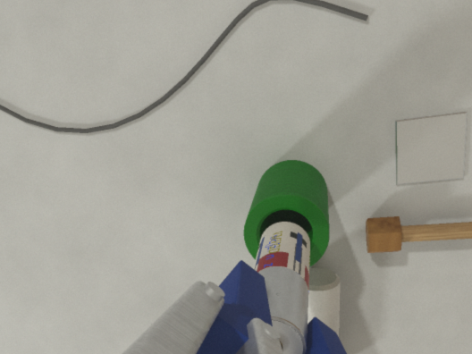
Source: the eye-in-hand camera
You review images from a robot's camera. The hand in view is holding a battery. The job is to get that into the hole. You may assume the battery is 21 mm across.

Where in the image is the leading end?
(285, 244)
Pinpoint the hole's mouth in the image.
(285, 235)
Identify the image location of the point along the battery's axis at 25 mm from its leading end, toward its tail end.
(281, 272)
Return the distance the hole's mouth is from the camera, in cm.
21.5 cm
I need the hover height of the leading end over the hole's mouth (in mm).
10.9
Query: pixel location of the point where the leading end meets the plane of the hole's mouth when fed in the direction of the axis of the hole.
(286, 233)
